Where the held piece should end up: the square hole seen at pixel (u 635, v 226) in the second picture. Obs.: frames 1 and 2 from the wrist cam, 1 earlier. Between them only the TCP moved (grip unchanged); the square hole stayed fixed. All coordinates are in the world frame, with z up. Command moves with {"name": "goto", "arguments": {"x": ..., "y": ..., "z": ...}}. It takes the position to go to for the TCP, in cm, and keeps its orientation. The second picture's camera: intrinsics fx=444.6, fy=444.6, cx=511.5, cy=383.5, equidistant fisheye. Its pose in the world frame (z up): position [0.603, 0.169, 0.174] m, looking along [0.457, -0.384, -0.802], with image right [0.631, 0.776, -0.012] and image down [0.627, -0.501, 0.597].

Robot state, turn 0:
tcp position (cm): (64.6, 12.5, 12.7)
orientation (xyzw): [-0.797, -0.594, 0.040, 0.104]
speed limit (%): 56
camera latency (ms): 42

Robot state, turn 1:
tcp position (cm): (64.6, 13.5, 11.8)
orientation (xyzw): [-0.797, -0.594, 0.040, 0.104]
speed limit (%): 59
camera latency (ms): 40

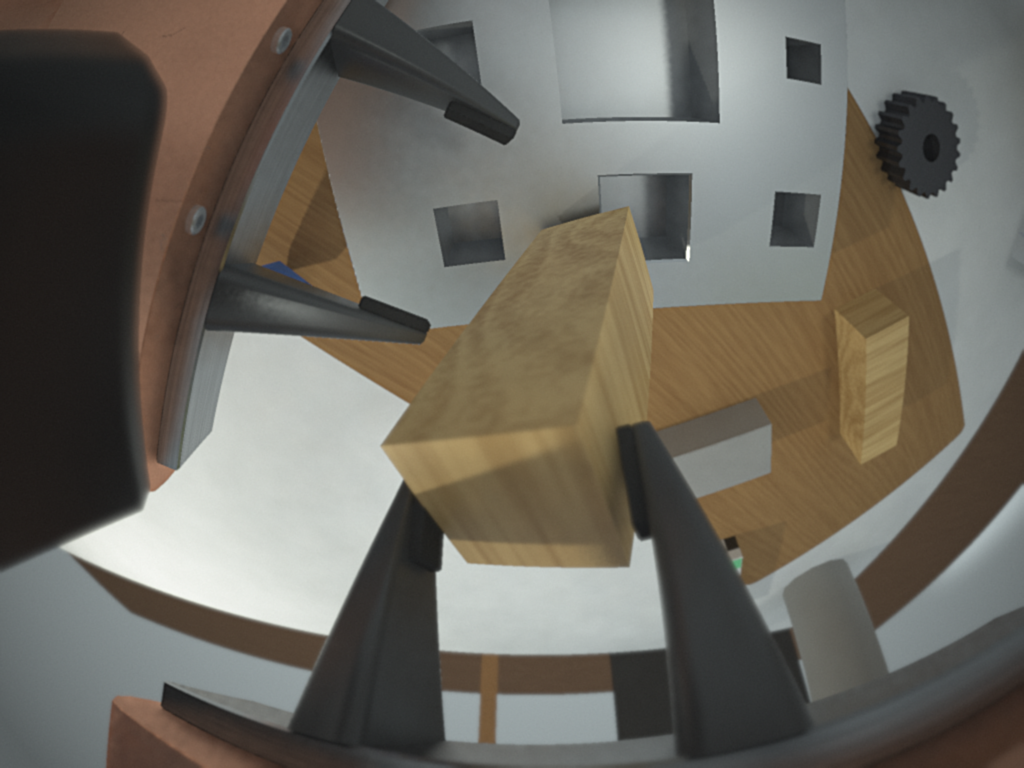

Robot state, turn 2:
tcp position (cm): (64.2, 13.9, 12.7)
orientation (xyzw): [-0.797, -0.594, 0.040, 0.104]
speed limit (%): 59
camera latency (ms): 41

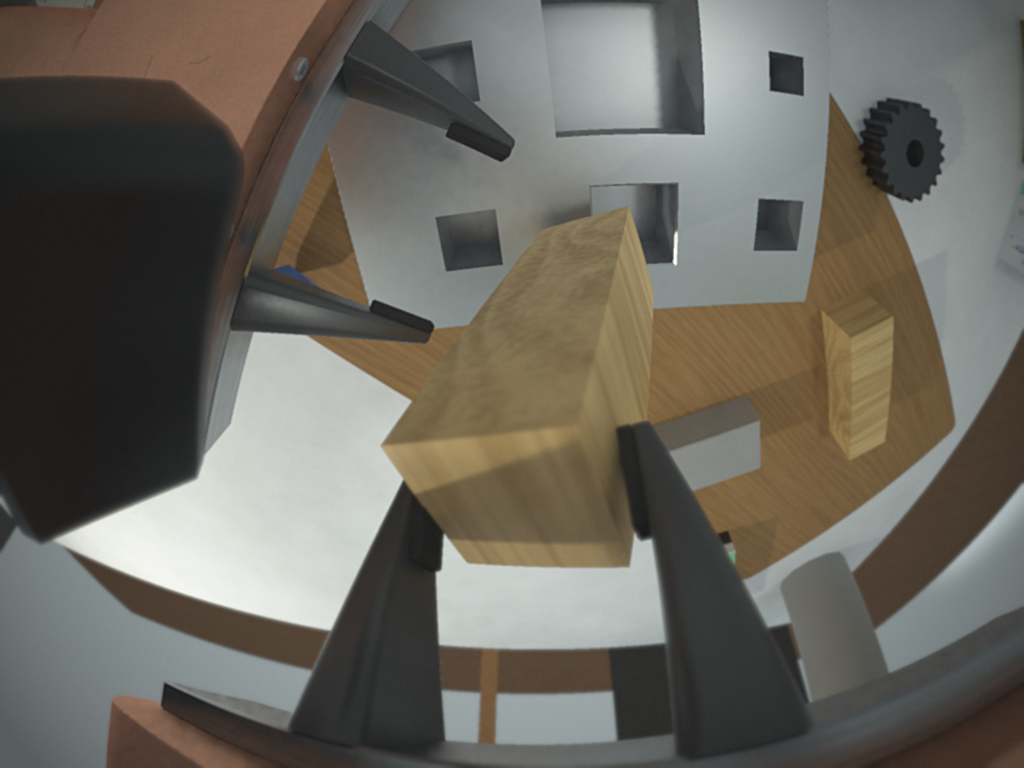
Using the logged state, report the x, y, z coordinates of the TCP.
(64.2, 13.9, 12.7)
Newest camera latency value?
41 ms
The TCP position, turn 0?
(64.6, 12.5, 12.7)
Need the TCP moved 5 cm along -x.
{"name": "goto", "arguments": {"x": 59.2, "y": 13.9, "z": 12.7}}
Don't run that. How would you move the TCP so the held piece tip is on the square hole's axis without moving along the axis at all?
{"name": "goto", "arguments": {"x": 64.6, "y": 15.5, "z": 12.7}}
